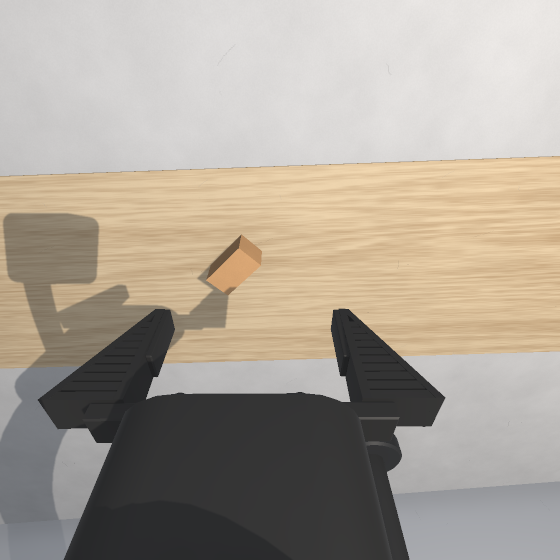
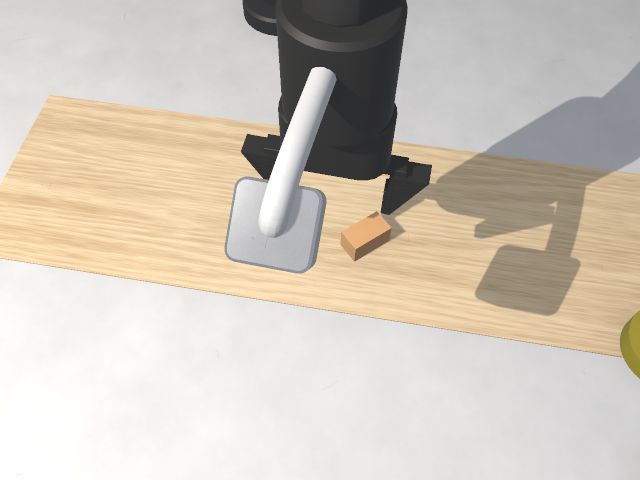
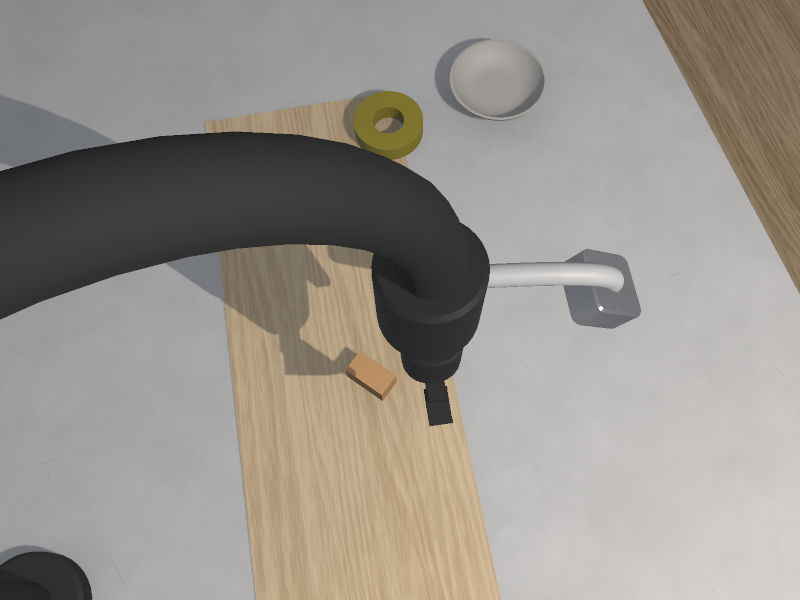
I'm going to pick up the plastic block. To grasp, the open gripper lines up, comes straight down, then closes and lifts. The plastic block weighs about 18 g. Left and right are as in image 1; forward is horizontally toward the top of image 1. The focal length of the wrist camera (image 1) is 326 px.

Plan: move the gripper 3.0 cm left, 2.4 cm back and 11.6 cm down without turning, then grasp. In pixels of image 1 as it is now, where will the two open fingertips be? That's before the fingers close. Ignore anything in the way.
(179, 242) and (269, 242)

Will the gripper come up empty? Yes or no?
Yes
